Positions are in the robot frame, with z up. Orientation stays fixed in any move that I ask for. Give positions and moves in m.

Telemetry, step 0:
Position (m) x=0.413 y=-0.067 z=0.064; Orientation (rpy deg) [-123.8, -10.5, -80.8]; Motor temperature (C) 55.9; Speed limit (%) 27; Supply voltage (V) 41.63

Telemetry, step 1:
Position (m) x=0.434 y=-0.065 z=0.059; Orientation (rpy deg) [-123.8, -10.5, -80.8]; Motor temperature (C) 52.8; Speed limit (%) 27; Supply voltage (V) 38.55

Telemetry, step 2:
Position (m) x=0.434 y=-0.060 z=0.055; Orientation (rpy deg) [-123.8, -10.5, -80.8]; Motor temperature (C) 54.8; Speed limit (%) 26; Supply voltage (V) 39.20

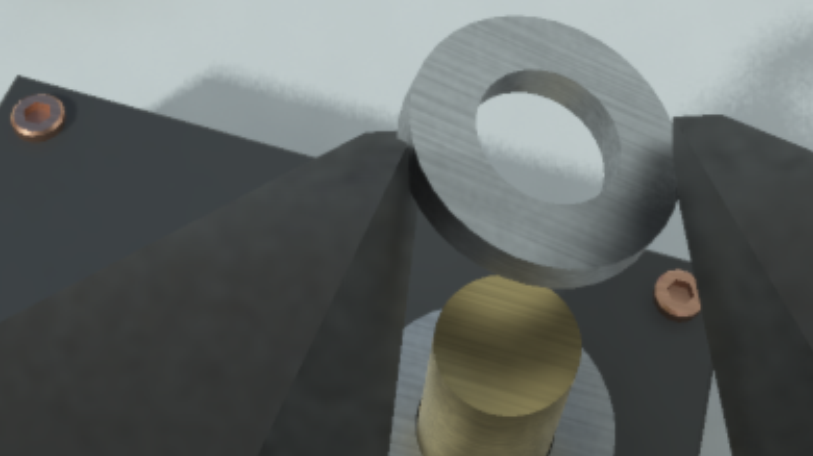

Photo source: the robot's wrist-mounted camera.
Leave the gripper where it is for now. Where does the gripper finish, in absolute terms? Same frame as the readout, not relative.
x=0.434 y=-0.060 z=0.055
